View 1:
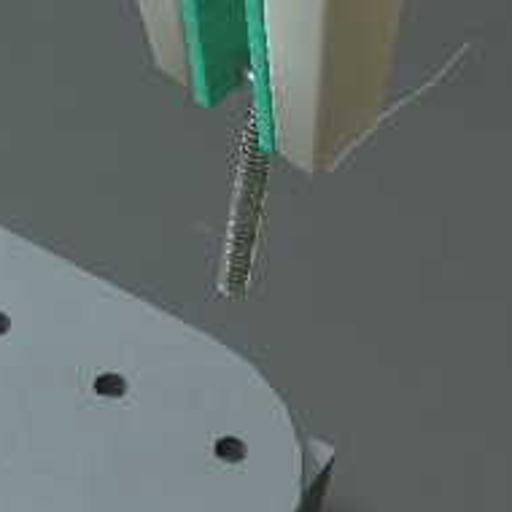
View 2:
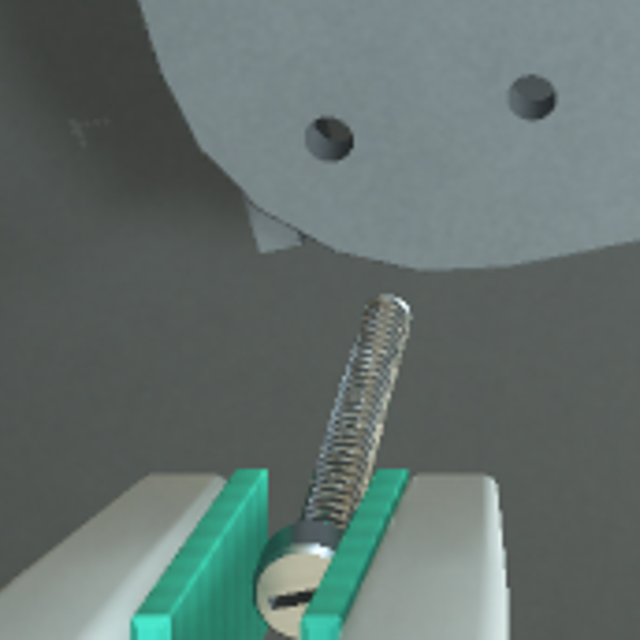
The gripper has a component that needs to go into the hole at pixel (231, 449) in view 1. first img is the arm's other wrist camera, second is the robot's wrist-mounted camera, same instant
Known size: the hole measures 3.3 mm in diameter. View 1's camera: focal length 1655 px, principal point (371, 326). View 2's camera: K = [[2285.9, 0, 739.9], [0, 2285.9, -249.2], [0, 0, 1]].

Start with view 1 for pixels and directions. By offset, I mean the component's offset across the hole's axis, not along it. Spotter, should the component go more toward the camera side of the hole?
Yes
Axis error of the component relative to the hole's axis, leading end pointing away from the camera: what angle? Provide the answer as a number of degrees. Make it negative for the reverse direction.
0
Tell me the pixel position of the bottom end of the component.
(232, 285)
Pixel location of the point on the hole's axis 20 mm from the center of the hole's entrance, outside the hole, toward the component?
(258, 313)
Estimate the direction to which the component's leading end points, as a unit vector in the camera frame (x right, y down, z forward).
[-0.18, 0.67, 0.72]
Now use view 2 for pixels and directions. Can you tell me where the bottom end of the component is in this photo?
(387, 314)
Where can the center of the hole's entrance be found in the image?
(329, 139)
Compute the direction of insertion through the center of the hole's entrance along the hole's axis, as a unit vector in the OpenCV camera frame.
[0.00, -0.28, 0.96]
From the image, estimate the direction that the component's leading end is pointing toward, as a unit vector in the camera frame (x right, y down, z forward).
[0.00, -0.28, 0.96]
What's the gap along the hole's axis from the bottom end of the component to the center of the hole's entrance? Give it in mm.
16 mm
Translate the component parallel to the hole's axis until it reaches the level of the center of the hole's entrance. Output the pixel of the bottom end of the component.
(422, 191)
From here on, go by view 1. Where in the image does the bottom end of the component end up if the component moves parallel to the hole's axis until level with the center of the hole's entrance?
(212, 394)
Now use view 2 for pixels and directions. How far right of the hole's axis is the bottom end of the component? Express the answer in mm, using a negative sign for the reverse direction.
7
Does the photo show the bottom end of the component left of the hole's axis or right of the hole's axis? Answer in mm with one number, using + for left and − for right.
-7
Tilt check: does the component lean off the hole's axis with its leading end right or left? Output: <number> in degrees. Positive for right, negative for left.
0
